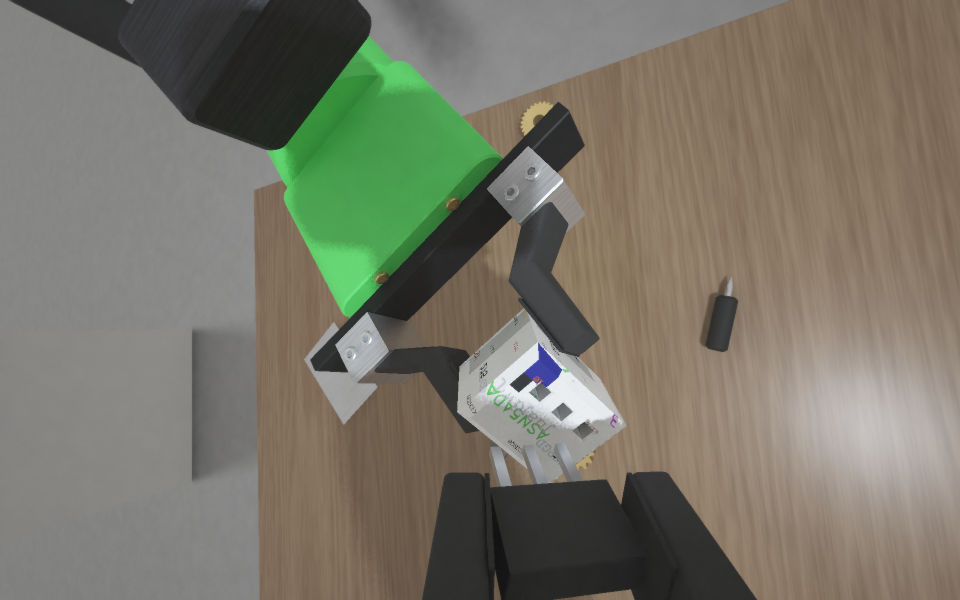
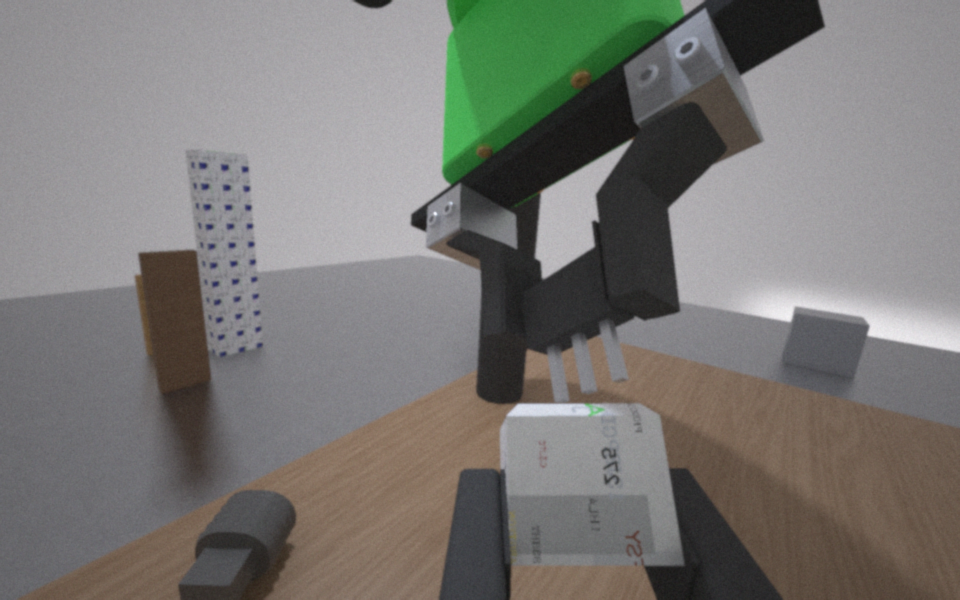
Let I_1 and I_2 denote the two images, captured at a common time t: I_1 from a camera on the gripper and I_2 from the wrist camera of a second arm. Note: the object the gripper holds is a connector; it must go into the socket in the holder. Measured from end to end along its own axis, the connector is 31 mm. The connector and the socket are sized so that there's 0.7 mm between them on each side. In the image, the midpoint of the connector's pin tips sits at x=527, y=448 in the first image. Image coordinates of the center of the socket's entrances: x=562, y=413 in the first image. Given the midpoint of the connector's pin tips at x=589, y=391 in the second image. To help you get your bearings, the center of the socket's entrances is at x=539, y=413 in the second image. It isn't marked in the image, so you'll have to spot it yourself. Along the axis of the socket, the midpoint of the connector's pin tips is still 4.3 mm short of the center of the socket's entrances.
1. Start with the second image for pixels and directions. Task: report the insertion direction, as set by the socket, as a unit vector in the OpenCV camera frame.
[0.00, 0.93, -0.37]
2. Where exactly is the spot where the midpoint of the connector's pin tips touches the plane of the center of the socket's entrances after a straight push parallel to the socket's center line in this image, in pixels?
x=591, y=412
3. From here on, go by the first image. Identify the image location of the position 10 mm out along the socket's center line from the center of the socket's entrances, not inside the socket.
x=572, y=441
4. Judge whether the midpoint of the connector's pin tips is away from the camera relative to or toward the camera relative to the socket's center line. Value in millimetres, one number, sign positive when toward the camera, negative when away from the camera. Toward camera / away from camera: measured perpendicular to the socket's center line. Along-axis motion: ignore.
-4.2
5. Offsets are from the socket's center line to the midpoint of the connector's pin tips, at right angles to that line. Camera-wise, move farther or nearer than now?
Nearer
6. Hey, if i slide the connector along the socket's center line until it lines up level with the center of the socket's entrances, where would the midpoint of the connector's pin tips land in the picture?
x=525, y=436
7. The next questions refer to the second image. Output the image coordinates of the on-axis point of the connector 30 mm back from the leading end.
x=566, y=278
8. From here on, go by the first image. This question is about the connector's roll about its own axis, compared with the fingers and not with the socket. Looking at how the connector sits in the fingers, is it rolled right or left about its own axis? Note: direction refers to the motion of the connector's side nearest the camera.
right
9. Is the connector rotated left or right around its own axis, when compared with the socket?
left
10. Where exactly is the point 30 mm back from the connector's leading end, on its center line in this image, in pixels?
x=576, y=579
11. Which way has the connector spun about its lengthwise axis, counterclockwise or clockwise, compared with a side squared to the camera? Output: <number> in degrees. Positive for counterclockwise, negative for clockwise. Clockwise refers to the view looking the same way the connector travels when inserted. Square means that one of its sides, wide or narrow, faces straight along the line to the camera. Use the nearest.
-24
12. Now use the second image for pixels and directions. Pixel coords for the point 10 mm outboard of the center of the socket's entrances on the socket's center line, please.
x=536, y=367
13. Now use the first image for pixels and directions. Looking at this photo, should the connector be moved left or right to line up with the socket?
It should be moved right.
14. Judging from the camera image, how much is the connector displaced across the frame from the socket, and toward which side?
10.3 mm toward the left
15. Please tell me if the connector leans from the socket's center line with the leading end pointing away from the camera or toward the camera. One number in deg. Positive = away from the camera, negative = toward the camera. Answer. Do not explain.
-7
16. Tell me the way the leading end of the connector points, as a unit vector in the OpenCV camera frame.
[-0.17, -0.41, 0.89]
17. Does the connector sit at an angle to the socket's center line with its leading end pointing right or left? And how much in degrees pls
left, 7°
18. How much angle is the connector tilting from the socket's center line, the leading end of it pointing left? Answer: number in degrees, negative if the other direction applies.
7
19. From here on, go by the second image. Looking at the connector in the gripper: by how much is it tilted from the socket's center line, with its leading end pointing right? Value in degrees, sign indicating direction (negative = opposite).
5
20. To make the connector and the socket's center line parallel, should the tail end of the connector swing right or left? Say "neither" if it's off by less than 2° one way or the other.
right
